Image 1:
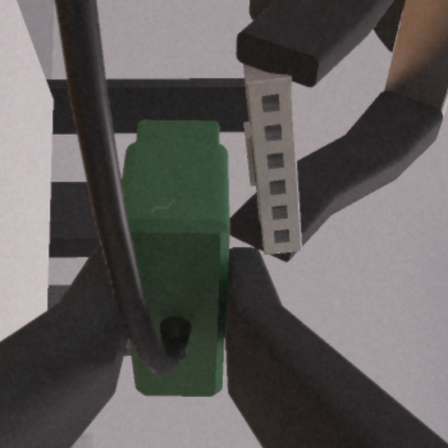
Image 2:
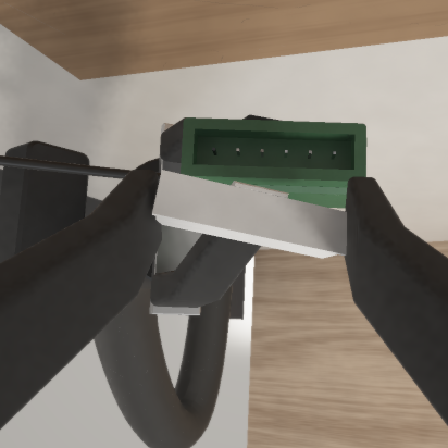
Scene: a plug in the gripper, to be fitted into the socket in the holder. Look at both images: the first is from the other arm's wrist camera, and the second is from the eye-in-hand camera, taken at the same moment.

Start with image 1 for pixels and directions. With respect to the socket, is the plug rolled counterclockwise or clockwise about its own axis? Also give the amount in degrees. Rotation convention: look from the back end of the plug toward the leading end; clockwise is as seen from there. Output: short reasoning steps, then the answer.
Across its leading end, its midline runs from [256, 176] to [297, 171]
Matched to the socket, that would run from [256, 174] to [297, 174]
So it's rolled about 9° clockwise
Answer: 9° clockwise

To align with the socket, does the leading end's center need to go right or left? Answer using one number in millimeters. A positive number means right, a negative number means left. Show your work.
Leading end at [276, 174], socket at [180, 215]
Gap along the axis ≈ 5.9 mm
Pushed straight in, it lands at [278, 193]
Its miss has a component of 98.0 px right
Scale that way ≈ 4.93 px/mm
Offset = 98.0 / 4.93 = 19.9 mm
Answer: -19.9

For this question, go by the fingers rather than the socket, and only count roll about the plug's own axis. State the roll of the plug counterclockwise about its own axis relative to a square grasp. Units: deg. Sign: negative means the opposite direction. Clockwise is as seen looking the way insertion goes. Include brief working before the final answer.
Across its leading end, its midline runs from [256, 176] to [297, 171]
Square in the fingers, that would run from [256, 174] to [297, 174]
So it's rolled about 9° clockwise
Answer: -9

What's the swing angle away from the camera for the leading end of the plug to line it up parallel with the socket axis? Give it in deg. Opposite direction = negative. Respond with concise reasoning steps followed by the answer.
Leading end at [276, 174]
10 mm back along its center line: [273, 153]
If it were straight, that would be at [273, 145]
The difference has a component of 7.9 px farther from the camera
At about 3.84 px/mm, that's 7.9 / 3.84 = 2.1 mm
Its back end leans asin(2.1 / 10) = 12° that way, so its leading end points closer to the camera
Answer: +12

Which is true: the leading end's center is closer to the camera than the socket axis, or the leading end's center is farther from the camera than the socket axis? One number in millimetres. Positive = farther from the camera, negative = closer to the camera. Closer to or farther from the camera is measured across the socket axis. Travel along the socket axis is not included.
-5.1

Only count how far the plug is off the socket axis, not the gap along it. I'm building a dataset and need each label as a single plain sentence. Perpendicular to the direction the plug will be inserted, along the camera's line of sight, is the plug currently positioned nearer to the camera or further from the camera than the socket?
It is positioned nearer to the camera.
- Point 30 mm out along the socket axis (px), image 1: [185, 129]
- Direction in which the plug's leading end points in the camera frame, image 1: [-0.01, 0.61, -0.79]
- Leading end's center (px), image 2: [244, 223]
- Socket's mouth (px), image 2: [274, 149]
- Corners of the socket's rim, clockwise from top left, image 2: [194, 128], [354, 134], [354, 169], [192, 164]
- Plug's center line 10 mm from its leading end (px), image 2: [252, 217]
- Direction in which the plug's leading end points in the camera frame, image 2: [-0.21, 0.13, 0.97]
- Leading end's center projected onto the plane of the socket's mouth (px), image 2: [246, 227]

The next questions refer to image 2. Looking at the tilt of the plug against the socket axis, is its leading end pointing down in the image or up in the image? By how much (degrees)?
1° up

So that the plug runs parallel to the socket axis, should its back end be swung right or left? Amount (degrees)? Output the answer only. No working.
12° left

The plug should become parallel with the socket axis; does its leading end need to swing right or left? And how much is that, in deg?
12° right
